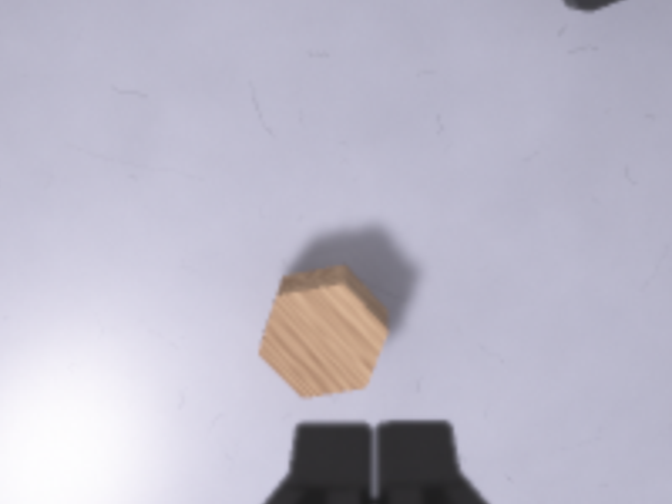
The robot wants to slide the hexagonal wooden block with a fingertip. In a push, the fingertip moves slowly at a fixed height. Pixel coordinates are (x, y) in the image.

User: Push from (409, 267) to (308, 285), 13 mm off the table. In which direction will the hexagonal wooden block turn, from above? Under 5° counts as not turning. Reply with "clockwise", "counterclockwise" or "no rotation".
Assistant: counterclockwise
